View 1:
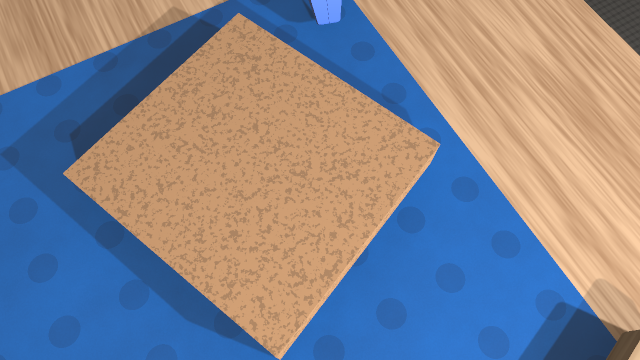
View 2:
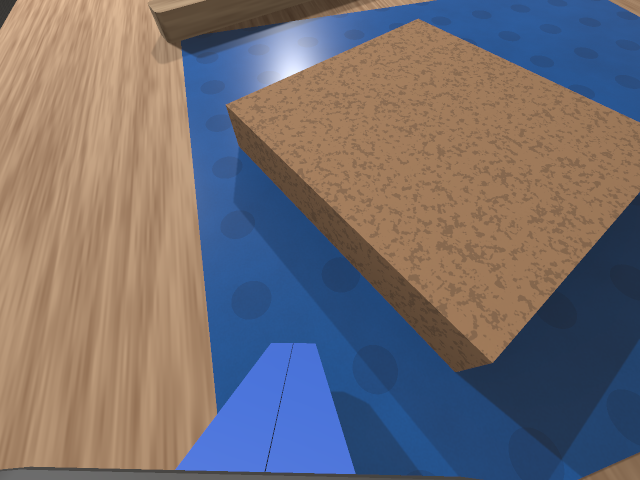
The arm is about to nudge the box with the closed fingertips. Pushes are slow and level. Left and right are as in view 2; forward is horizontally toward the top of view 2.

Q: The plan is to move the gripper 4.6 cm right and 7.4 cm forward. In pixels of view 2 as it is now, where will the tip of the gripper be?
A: [396, 184]

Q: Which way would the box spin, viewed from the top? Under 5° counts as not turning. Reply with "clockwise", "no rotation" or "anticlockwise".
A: no rotation
